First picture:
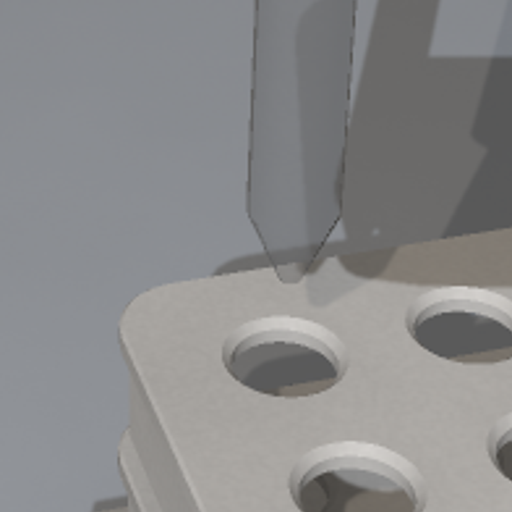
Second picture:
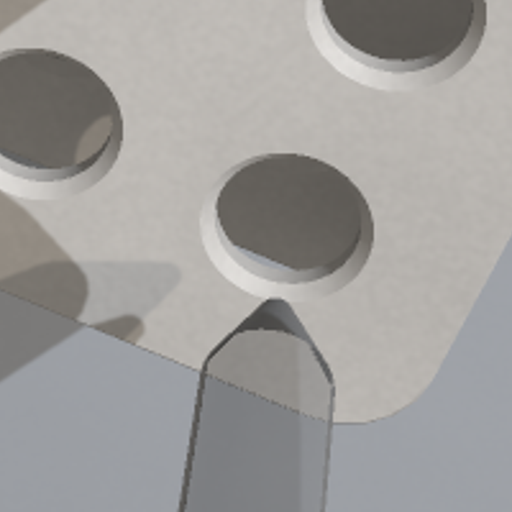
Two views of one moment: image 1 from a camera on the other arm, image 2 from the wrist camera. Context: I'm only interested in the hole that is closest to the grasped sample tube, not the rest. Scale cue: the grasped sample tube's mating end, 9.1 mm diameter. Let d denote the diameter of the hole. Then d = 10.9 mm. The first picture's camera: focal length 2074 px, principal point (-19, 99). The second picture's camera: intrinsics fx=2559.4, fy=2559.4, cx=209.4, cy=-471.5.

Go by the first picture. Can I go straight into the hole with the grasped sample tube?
Yes. It's lined up and straight, so guide it straight in.
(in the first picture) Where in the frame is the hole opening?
(285, 355)
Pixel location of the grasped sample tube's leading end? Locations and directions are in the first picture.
(289, 277)
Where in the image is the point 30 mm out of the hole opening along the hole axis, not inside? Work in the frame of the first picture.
(300, 104)
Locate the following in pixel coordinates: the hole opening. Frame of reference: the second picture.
(286, 228)
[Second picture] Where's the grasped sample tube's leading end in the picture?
(276, 311)
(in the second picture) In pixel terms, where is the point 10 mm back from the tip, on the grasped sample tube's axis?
(264, 404)
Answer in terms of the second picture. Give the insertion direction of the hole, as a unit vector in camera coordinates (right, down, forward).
[0.10, -0.33, 0.94]
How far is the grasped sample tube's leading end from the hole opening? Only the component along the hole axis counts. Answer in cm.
0.99 cm
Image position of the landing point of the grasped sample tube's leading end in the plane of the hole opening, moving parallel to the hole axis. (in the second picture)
(286, 228)
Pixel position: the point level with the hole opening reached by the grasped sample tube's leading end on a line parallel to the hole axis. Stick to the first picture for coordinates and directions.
(284, 355)
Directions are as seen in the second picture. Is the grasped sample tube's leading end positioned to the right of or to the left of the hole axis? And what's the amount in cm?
0.00 cm
